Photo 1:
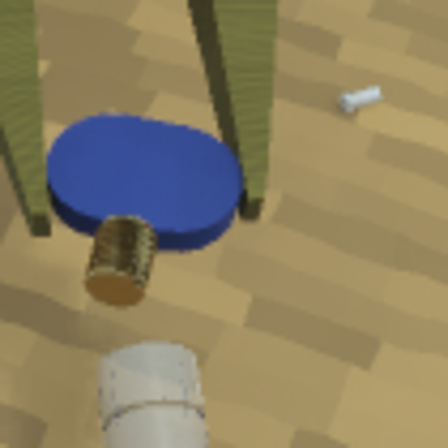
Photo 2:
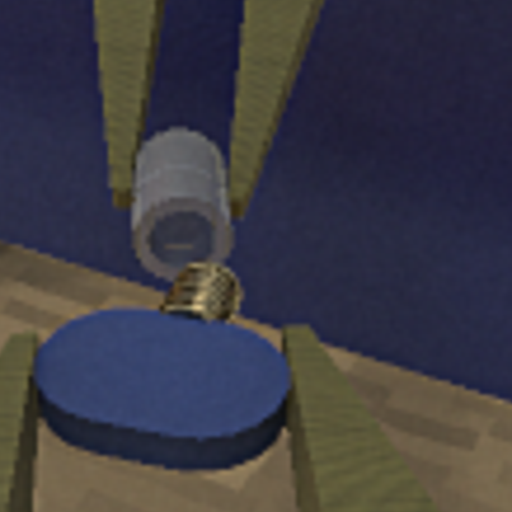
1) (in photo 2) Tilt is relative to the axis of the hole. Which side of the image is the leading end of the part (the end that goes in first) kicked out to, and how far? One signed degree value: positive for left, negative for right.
-19°
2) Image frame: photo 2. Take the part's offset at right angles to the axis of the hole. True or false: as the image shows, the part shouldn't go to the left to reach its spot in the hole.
False
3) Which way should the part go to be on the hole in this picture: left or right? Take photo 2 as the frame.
left
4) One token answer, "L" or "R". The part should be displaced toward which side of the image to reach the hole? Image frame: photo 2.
L
